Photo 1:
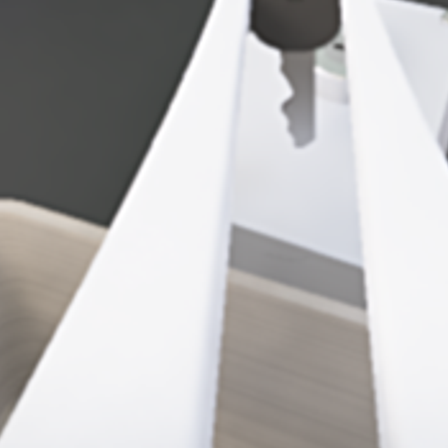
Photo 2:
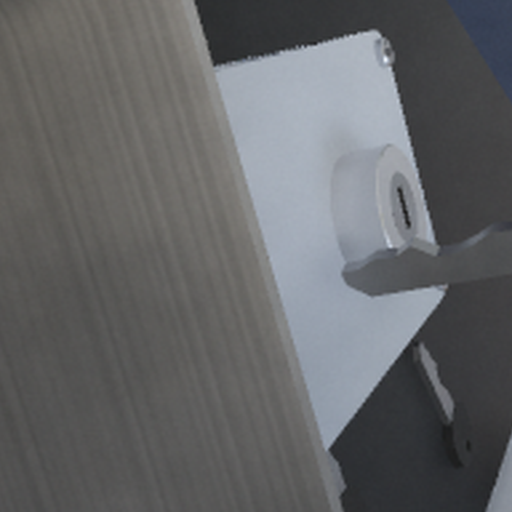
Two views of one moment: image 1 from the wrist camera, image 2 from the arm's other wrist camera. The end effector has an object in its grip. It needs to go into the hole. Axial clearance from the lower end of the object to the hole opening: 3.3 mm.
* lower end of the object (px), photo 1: [299, 143]
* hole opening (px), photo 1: [347, 48]
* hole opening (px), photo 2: [404, 207]
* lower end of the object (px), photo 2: [346, 274]
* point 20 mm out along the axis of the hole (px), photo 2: [501, 187]
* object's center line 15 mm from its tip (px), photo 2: [435, 259]
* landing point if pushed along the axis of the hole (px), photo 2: [326, 278]
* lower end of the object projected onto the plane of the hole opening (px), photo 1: [299, 153]
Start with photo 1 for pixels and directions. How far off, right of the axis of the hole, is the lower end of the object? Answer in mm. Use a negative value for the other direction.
-12.1
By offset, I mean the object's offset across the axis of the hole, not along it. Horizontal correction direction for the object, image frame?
right
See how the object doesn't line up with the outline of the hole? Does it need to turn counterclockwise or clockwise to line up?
clockwise
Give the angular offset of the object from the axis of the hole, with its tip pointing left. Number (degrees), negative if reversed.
-1
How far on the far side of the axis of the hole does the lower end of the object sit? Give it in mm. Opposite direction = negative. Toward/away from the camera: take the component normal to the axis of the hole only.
-40.4
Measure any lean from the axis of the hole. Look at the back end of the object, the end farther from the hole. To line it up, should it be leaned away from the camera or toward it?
Away
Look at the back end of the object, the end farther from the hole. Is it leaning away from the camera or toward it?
Toward it
